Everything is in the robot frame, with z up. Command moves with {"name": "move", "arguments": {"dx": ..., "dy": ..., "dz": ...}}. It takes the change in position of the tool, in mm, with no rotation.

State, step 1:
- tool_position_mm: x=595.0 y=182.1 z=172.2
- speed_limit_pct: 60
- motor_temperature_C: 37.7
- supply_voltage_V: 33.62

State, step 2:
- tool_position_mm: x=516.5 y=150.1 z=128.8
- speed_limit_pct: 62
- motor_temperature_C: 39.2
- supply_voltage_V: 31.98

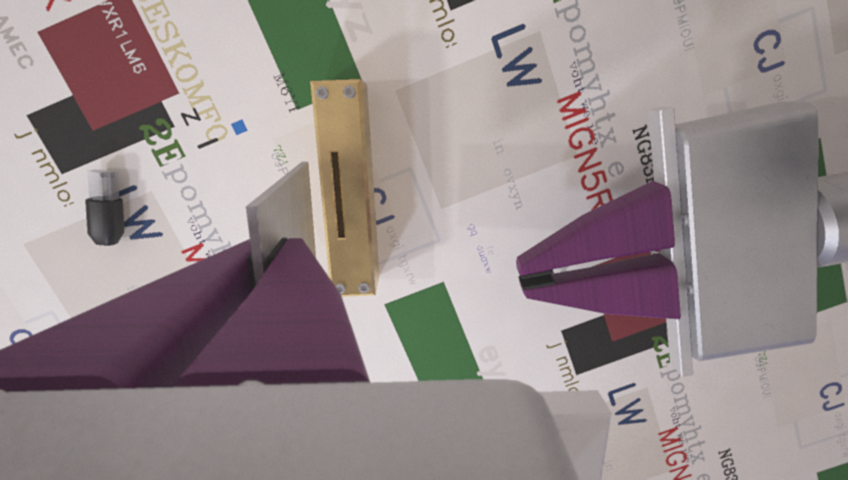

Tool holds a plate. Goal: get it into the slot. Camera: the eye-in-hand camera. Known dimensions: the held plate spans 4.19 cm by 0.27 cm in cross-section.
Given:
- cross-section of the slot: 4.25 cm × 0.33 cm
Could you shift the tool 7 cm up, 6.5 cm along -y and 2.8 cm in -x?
{"name": "move", "arguments": {"dx": -28.0, "dy": -65.0, "dz": 70.0}}
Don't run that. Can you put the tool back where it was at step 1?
{"name": "move", "arguments": {"dx": 78.5, "dy": 32.0, "dz": 43.4}}
